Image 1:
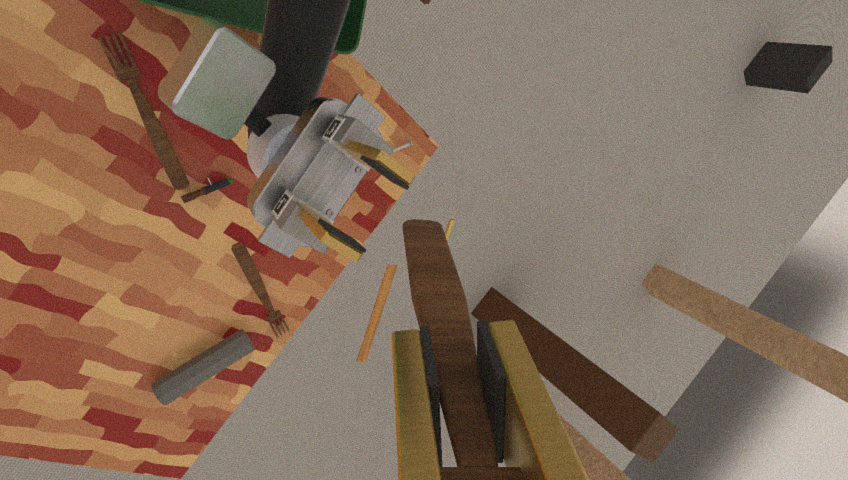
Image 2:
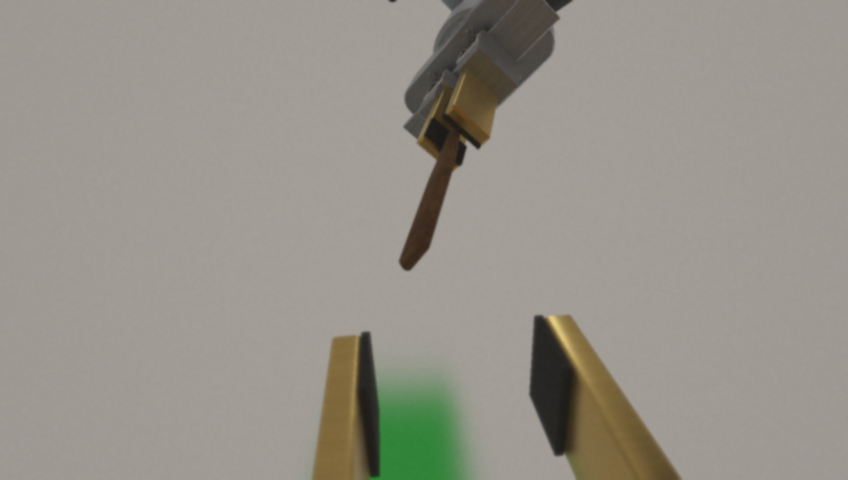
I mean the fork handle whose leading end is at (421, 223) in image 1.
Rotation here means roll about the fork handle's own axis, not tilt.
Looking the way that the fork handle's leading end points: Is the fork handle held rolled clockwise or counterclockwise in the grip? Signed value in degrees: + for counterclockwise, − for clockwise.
-9
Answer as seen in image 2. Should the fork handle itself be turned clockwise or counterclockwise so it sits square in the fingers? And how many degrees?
Clockwise, 9°
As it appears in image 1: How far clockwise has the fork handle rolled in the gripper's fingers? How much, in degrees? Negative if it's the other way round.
9
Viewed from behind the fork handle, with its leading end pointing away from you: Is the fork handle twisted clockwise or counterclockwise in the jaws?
Clockwise
